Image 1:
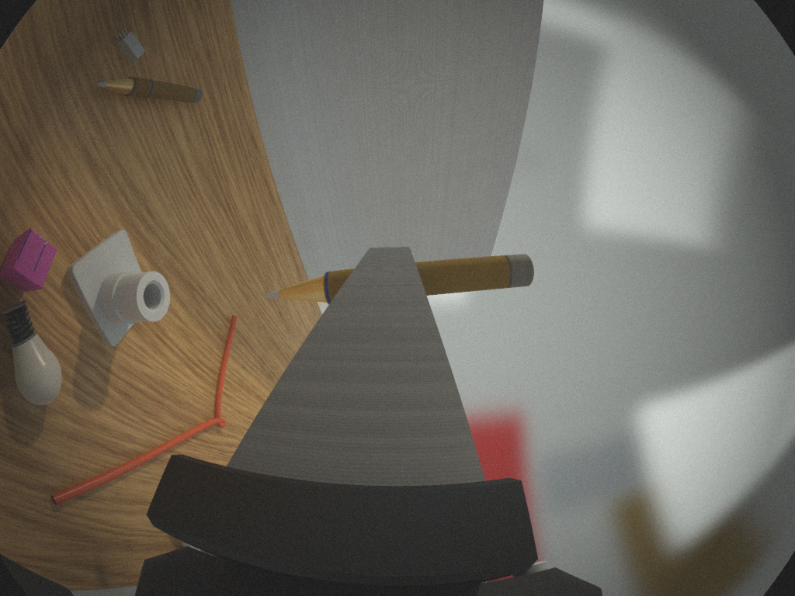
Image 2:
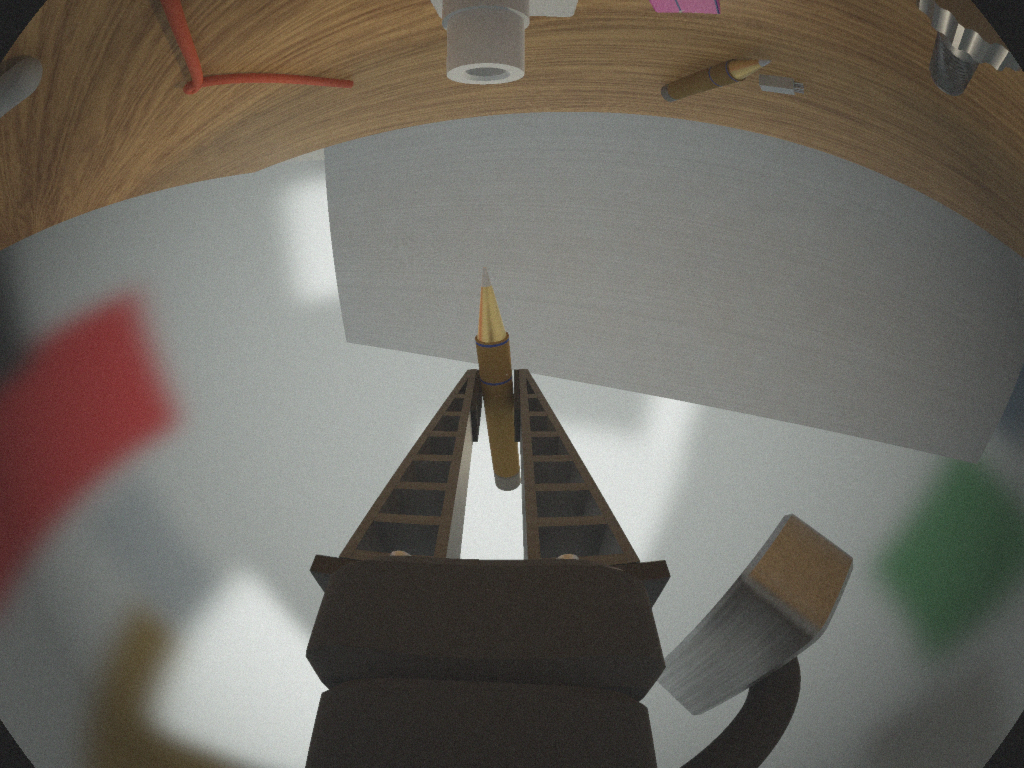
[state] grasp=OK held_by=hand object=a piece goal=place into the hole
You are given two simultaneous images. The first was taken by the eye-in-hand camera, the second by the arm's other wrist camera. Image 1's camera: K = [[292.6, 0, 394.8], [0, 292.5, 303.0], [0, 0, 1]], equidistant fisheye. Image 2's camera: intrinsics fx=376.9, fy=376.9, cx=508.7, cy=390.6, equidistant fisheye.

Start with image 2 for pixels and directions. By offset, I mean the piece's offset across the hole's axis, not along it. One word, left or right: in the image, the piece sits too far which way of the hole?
left
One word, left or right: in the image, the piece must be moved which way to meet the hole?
right
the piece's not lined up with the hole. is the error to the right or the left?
to the left
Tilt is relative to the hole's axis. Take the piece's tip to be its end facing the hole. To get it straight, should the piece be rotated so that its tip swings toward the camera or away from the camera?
Away from the camera
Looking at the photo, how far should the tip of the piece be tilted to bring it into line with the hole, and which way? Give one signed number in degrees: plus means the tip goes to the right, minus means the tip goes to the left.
5°
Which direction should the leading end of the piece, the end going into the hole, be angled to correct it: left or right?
right
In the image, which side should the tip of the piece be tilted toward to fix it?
Right
